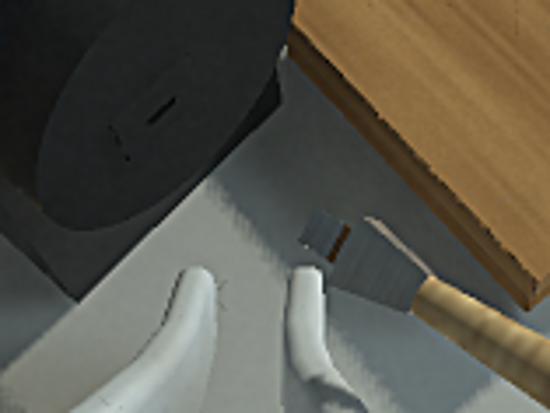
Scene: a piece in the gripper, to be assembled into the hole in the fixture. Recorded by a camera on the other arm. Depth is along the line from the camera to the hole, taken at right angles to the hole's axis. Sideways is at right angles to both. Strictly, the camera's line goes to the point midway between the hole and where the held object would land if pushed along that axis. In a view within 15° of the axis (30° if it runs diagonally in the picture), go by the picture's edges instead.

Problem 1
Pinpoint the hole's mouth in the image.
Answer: (161, 111)
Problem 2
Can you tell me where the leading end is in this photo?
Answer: (309, 224)
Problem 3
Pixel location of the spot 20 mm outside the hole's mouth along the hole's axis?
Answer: (273, 202)
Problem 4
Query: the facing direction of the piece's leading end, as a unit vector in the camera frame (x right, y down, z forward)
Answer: [-0.79, -0.43, 0.44]
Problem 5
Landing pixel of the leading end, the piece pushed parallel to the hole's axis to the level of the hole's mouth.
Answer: (160, 104)
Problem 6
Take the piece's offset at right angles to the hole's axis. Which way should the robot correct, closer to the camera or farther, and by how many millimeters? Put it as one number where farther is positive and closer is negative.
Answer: +1.7 mm
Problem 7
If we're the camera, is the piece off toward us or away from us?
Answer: toward us
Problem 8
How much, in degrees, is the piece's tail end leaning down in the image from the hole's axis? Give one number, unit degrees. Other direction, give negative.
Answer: -6
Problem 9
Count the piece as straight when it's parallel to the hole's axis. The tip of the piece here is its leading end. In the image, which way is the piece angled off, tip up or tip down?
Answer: Tip down
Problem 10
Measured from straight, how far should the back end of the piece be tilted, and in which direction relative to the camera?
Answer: 8°, away from the camera
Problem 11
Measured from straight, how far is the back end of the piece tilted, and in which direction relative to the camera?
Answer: 8°, toward the camera
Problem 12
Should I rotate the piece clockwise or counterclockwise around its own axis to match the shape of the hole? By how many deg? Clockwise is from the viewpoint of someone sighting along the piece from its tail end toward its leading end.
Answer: Can't tell exactly from this view: probably between 34° clockwise and 7° counterclockwise. A closer look or another angle would help.
